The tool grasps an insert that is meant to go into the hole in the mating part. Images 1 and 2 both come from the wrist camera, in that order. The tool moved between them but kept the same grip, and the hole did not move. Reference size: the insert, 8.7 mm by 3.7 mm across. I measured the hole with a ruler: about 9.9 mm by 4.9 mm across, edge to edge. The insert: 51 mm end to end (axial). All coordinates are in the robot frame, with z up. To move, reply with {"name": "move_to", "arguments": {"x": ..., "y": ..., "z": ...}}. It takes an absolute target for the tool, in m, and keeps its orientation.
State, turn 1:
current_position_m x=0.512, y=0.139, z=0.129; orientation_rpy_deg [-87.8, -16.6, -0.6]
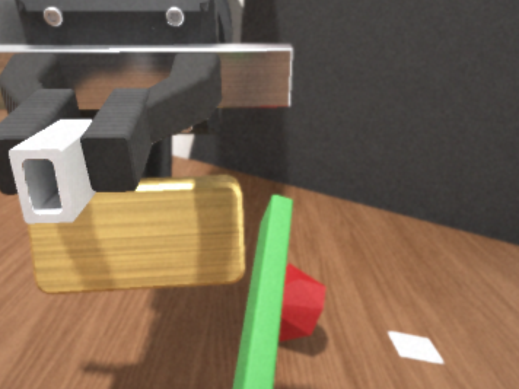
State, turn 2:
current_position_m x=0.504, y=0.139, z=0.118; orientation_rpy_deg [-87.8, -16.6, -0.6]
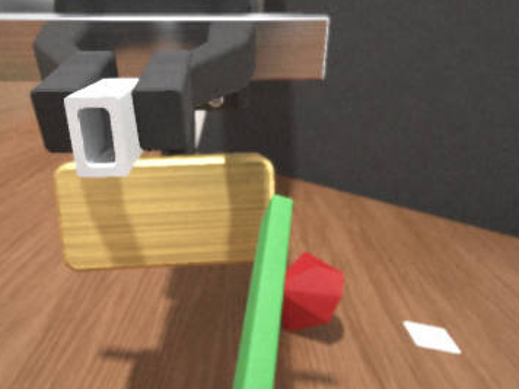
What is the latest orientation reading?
[-87.8, -16.6, -0.6]
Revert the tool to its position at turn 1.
{"name": "move_to", "arguments": {"x": 0.512, "y": 0.139, "z": 0.129}}
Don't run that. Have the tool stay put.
{"name": "move_to", "arguments": {"x": 0.504, "y": 0.139, "z": 0.118}}
